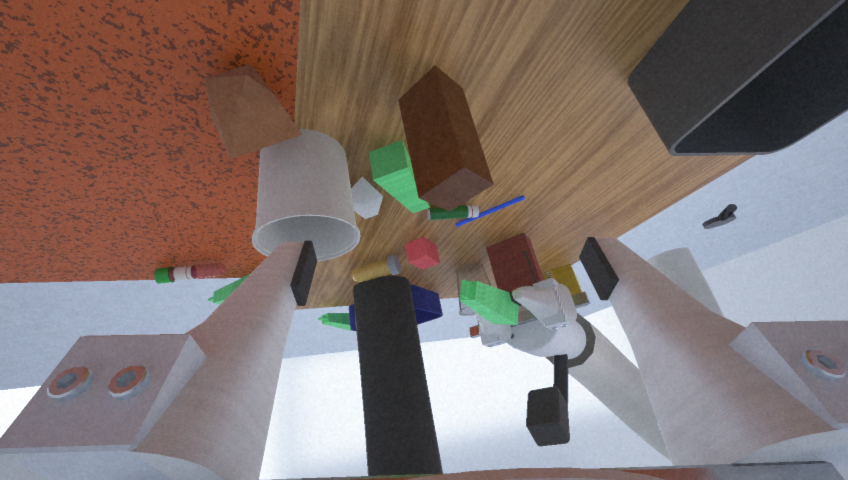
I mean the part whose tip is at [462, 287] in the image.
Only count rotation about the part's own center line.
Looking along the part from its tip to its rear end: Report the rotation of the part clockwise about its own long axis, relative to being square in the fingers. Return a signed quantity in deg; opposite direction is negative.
18
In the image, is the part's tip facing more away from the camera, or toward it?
Toward
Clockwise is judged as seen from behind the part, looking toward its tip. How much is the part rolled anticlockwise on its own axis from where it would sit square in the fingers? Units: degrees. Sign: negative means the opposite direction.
18
